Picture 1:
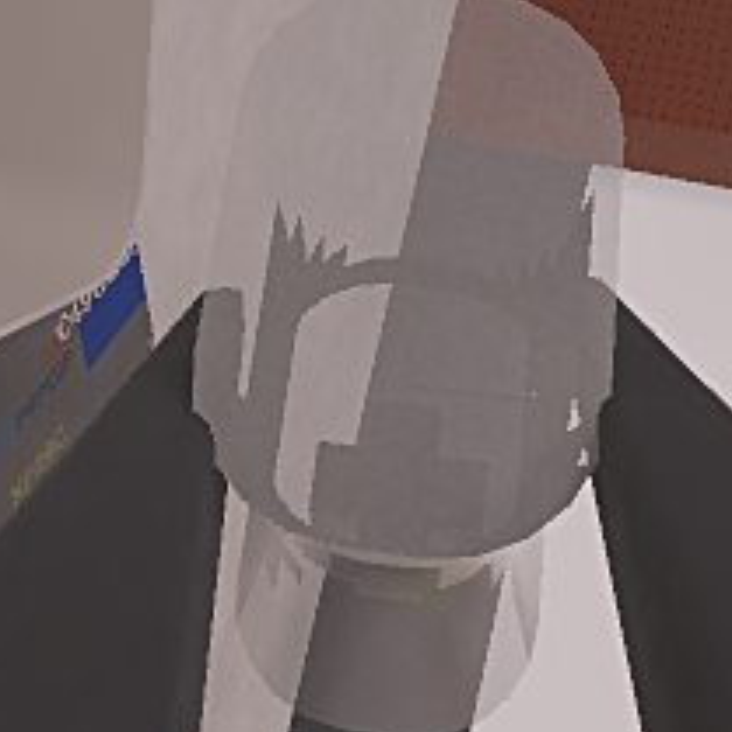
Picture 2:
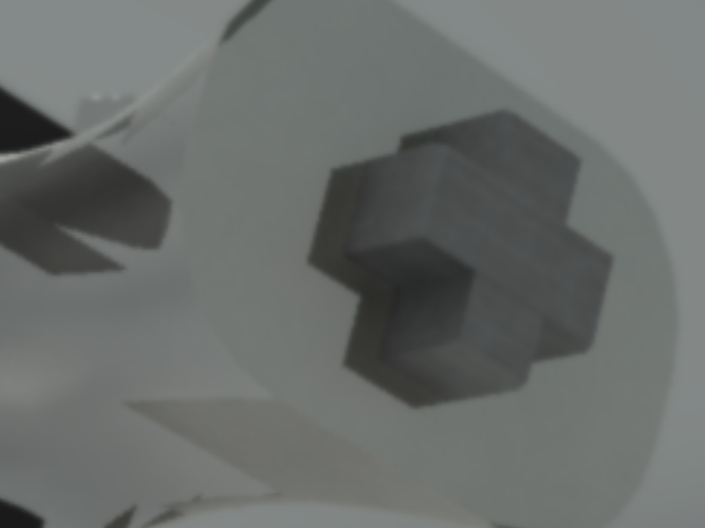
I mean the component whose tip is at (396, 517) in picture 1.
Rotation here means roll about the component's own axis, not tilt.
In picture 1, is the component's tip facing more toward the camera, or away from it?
away

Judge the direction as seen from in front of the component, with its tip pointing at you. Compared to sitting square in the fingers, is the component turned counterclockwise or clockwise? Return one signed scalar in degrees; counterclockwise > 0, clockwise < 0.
8.6
